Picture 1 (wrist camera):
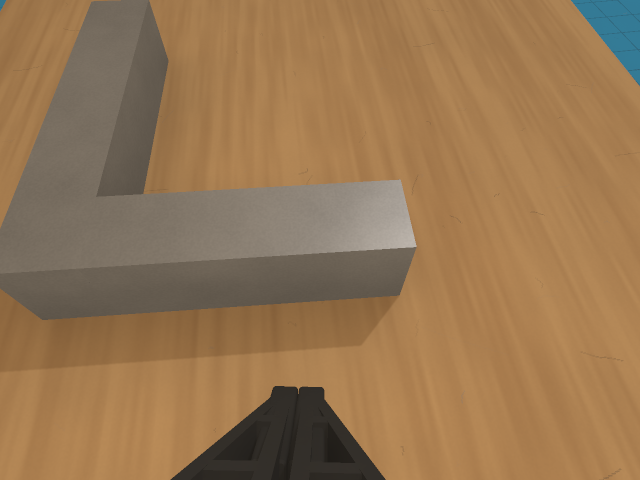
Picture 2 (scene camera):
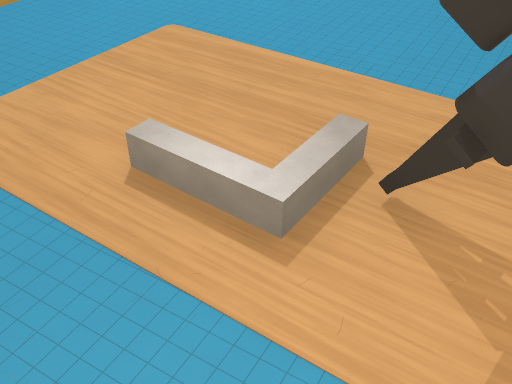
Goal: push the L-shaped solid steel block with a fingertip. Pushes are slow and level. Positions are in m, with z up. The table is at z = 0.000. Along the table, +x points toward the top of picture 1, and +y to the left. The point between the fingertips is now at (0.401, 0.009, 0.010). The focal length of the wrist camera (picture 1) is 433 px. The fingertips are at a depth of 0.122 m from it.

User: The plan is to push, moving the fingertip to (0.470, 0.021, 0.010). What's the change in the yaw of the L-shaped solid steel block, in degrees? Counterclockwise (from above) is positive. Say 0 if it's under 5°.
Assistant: 15
